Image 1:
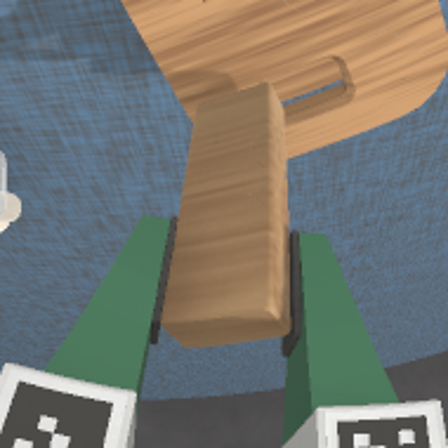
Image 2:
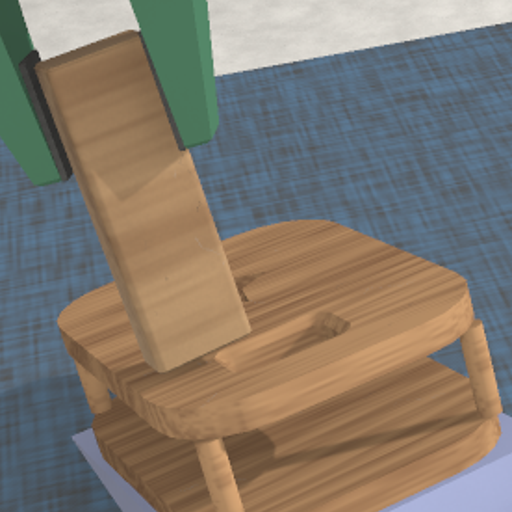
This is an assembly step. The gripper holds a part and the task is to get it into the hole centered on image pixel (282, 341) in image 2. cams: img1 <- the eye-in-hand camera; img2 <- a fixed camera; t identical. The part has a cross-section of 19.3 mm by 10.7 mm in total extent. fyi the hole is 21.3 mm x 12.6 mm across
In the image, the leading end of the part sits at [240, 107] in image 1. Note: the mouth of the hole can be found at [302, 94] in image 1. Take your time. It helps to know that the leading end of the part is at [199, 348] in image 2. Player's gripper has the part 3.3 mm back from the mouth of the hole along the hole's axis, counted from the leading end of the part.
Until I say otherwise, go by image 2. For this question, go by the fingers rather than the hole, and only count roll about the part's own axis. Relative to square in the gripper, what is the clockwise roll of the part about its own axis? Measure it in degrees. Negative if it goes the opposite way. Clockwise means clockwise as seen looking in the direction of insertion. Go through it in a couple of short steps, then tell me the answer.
Across its tip, its midline runs from [155, 368] to [241, 328]
Square in the fingers, that would run from [153, 359] to [244, 336]
So it's rolled about 30° counterclockwise
Answer: -30
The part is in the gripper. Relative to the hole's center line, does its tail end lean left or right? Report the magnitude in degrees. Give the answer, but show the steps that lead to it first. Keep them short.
Tip at [199, 348]
50 mm back along its center line: [109, 101]
If it were straight, that would be at [123, 96]
The difference has a component of 14.3 px left
At about 5.7 px/mm, that's 14.3 / 5.7 = 2.5 mm
Its tail end leans asin(2.5 / 50) = 3° that way, so its tip points right
Answer: 3° left
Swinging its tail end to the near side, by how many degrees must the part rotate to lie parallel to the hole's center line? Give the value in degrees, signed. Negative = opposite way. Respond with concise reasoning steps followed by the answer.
If it were straight, the part would be seen about 70° from end-on
It's seen about 69° from end-on
Its tail end leans 70 - 69 = 1° to the near side, so its tip points to the far side
Answer: -1
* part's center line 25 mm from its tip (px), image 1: [235, 182]
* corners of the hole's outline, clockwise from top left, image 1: [252, 90], [335, 59], [350, 97], [271, 126]
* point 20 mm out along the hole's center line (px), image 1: [312, 147]
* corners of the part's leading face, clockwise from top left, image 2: [147, 361], [232, 322], [250, 334], [163, 374]
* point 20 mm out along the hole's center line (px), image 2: [255, 244]
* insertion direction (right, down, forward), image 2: [0.21, 0.92, 0.34]
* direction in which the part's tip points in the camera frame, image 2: [0.25, 0.90, 0.36]
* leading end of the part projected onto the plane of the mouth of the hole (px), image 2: [203, 363]
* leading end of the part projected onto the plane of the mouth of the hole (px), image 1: [239, 99]
